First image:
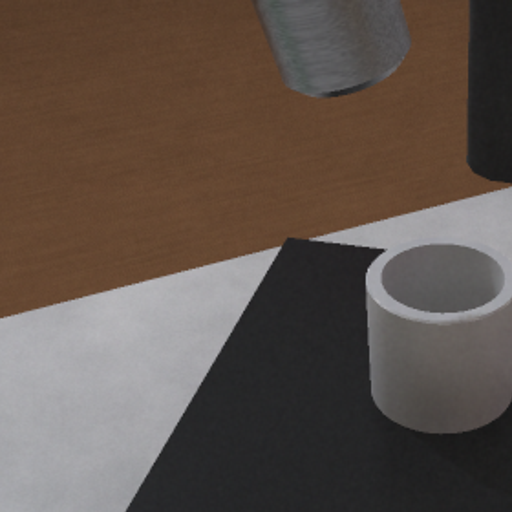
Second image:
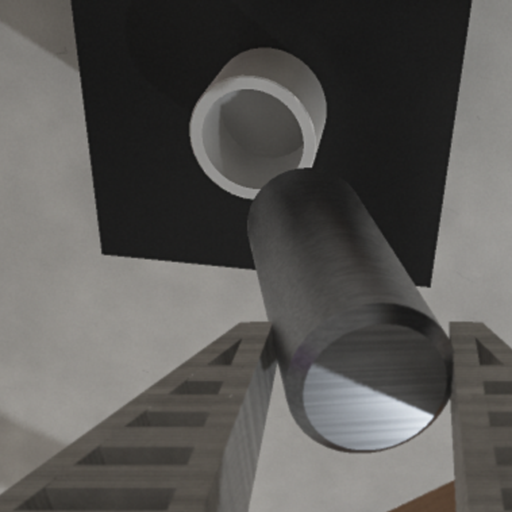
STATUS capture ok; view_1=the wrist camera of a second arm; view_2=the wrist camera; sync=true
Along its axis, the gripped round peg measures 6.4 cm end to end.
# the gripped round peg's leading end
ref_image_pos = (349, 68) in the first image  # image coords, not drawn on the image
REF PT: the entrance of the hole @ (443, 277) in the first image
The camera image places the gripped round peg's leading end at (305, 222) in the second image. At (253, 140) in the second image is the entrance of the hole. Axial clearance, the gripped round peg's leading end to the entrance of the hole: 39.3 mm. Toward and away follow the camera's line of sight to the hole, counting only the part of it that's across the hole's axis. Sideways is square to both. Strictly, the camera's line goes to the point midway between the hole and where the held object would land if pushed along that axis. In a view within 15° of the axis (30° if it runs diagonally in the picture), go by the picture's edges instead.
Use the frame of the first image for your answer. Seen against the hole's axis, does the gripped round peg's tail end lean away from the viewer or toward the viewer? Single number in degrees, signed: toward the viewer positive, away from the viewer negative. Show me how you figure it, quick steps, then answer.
If it were straight, the gripped round peg would be seen about 67° from end-on
It's seen about 66° from end-on
Its tail end leans 67 - 66 = 1° toward the viewer, so its tip points away from the viewer
Answer: 1
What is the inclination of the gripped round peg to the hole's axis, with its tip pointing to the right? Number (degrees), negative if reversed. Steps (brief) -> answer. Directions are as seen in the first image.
Tip at (349, 68)
10 mm back along its center line: (330, 12)
If it were straight, that would be at (346, 10)
The difference has a component of 15.9 px to the left
At about 6.06 px/mm, that's 15.9 / 6.06 = 2.6 mm
Its tail end leans asin(2.6 / 10) = 15° that way, so its tip points to the right
Answer: 15
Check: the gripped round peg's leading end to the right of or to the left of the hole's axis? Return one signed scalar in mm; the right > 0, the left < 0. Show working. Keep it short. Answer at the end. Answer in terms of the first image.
Tip at (349, 68), hole at (443, 277)
Gap along the axis ≈ 39.3 mm
Pushed straight in, it lands at (360, 262)
Its miss has a component of 82.4 px to the left
Scale that way ≈ 5.14 px/mm
Offset = 82.4 / 5.14 = 16.0 mm
Answer: -16.0
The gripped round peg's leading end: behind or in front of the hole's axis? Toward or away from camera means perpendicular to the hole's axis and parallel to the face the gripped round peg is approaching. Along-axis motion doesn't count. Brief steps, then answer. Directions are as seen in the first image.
The first image: tip at (349, 68), hole at (443, 277)
The second image: tip at (305, 222), hole at (253, 140)
Let g be the gap along the axis, d the offset away from the first image's camera, and s the offset to the right in the first image
s ≈ -16.0 mm
In the first image it looks 35.4 mm out along the axis: 0.83 g + 0.55 d + 0.02 s = 35.4
In the second image it looks 15.9 mm across the axis (right is positive): 0.63 d - 0.78 s = 15.9
Solving: g = 39.4 mm, d = 5.4 mm
Answer: Behind
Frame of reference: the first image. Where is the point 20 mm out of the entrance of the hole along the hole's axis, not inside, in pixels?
(443, 184)
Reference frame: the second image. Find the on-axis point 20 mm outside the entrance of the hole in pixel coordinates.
(237, 171)
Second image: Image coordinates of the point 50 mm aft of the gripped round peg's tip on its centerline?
(355, 339)
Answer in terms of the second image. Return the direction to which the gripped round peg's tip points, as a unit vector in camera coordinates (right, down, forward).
[-0.26, -0.49, 0.83]
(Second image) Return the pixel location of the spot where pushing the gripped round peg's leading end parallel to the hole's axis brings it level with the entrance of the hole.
(323, 154)
